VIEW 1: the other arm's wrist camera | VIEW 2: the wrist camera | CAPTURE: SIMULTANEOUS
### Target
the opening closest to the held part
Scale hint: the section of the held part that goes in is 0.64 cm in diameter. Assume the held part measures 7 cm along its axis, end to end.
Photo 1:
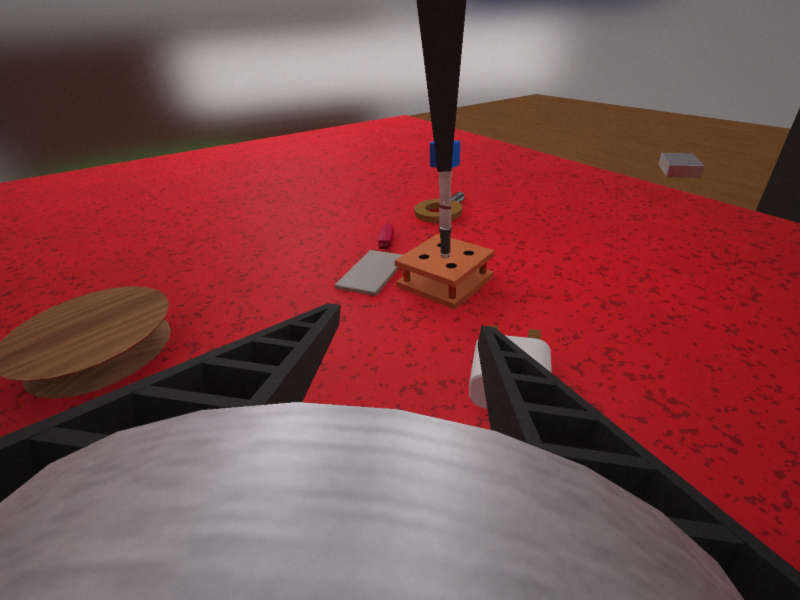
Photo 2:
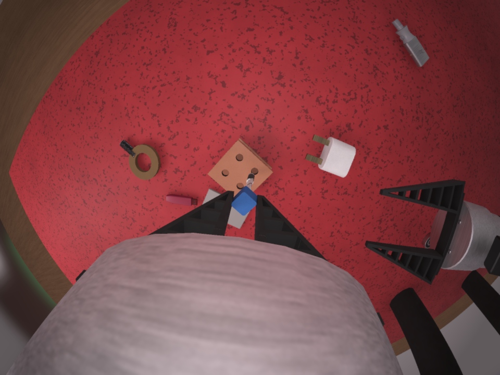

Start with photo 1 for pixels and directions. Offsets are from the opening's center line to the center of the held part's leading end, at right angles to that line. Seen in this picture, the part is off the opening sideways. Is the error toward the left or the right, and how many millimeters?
Toward the left, 3.7 mm
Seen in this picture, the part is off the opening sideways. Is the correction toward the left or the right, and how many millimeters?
Toward the right, 3.7 mm
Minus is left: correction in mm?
3.7 mm
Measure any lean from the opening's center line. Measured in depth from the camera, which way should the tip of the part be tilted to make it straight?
Away from the camera
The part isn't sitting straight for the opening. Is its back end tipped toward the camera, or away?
Away
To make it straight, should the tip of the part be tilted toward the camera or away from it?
The tip should be tilted 2° away from the camera.
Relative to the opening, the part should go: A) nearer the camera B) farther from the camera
A
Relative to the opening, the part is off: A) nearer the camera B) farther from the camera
B
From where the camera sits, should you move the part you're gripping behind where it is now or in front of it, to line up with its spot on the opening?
In front
